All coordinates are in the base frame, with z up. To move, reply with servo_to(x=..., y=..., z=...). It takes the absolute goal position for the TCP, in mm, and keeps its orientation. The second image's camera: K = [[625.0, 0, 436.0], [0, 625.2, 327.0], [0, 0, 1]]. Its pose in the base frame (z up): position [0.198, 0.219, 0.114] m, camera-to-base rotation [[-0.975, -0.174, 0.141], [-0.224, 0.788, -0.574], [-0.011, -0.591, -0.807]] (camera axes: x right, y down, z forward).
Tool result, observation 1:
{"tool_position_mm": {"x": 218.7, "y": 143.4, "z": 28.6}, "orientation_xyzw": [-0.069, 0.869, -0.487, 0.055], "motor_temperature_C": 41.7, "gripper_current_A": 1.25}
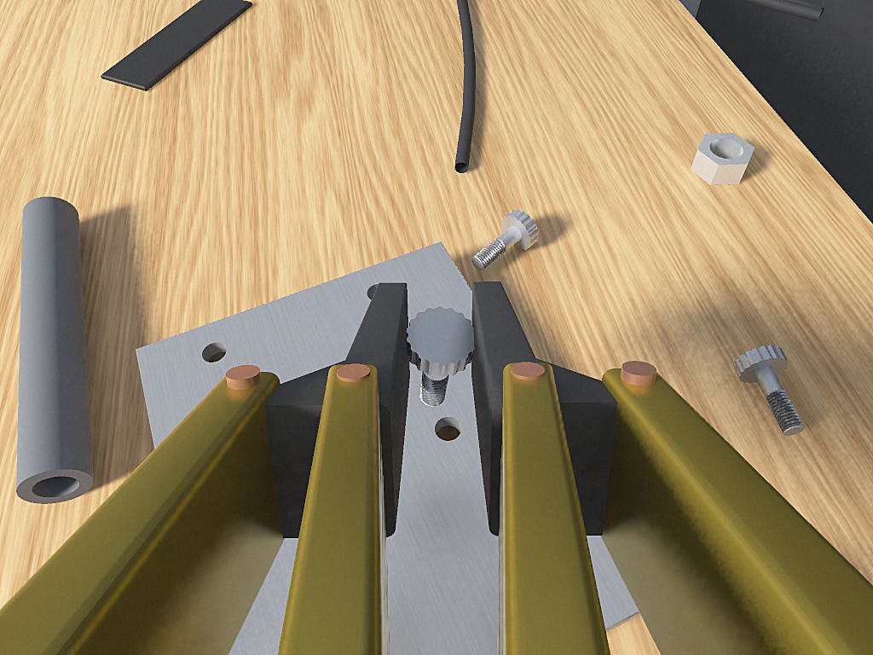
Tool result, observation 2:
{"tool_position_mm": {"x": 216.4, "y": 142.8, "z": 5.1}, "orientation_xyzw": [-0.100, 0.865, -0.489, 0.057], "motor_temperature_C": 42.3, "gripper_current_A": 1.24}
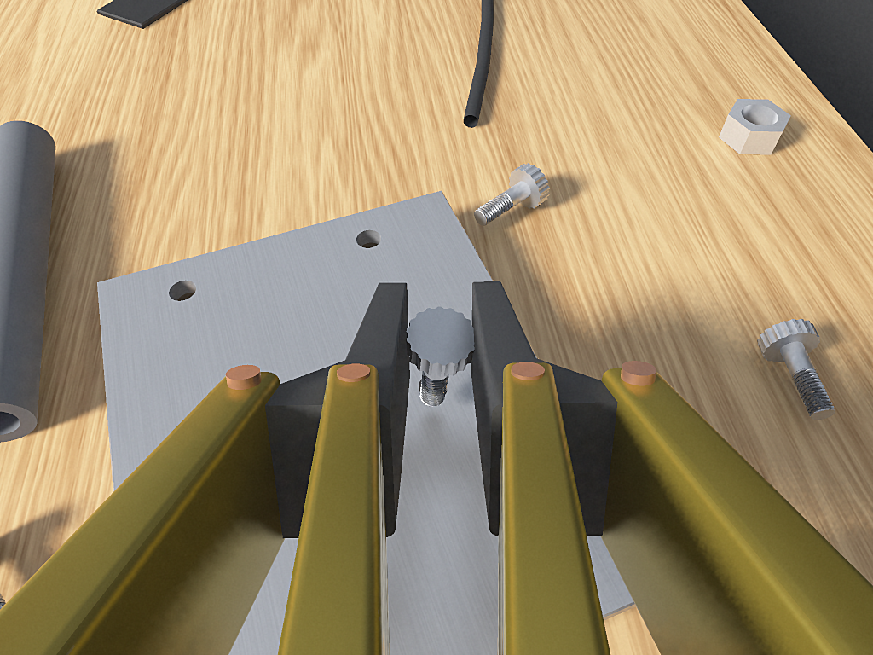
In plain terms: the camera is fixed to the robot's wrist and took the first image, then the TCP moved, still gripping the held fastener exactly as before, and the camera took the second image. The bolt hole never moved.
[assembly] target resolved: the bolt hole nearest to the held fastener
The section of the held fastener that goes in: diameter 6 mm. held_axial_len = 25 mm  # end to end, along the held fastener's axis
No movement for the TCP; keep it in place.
servo_to(x=216.4, y=142.8, z=5.1)
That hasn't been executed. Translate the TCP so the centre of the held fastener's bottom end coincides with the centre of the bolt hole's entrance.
servo_to(x=217.7, y=136.4, z=-1.4)
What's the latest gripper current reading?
1.24 A
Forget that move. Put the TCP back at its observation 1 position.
servo_to(x=218.7, y=143.4, z=28.6)
